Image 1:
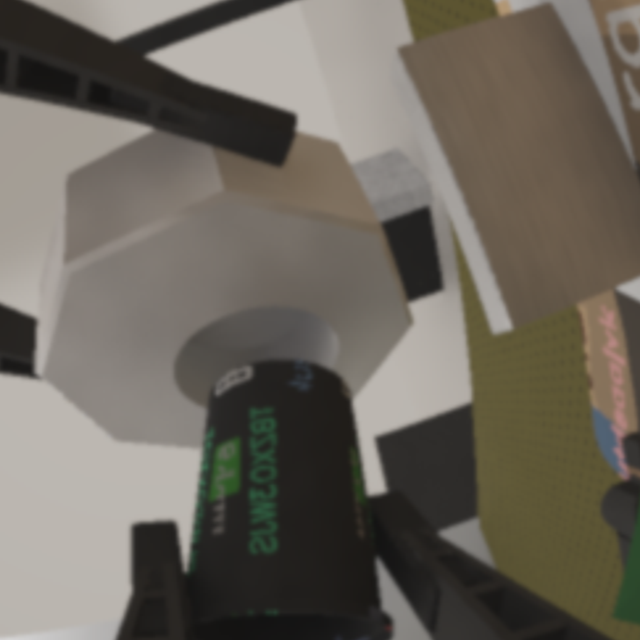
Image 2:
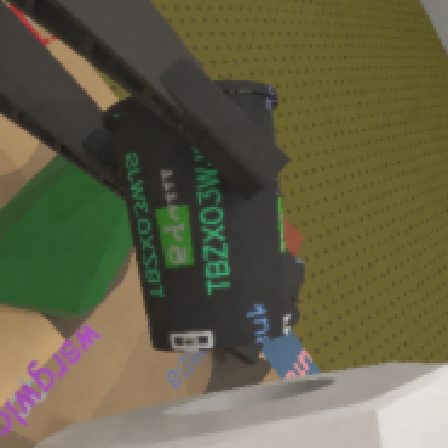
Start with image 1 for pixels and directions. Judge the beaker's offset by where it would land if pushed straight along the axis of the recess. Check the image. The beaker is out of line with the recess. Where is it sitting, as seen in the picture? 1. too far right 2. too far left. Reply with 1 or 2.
1

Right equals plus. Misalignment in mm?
3 mm

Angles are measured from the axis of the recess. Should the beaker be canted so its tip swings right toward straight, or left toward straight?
Left

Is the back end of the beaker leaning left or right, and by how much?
Left, 10°

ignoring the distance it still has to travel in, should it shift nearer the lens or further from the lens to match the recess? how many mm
further from the lens, 2 mm

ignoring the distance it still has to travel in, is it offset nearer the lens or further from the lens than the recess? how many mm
nearer the lens, 2 mm
